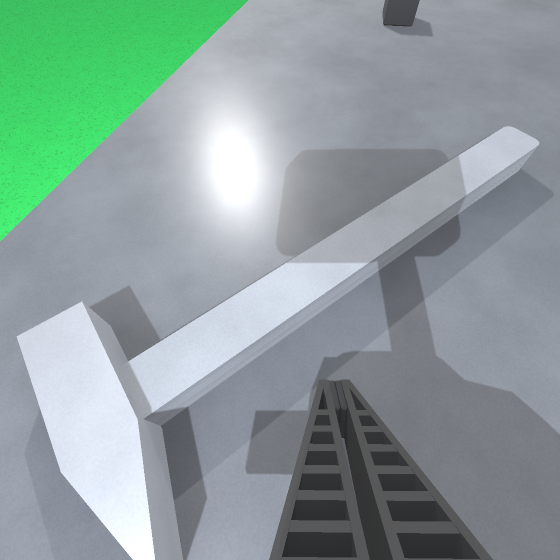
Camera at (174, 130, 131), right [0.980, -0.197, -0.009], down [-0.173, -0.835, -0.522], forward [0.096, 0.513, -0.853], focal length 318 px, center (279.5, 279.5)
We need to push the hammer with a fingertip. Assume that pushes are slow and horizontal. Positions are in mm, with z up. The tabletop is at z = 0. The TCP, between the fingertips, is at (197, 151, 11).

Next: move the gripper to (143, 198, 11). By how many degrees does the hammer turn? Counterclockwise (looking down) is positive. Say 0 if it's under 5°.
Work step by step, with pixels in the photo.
The push goes from (333, 393) to (178, 305).
In the photo, it goes mostly left.
The center of mass is at (153, 377).
The push's line passes above the center of mass.
Pushing left, above the center of mass, turns it counterclockwise.
Answer: 39

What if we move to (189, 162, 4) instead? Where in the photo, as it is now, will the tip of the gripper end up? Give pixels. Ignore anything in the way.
(303, 371)

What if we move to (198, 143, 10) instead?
(341, 416)
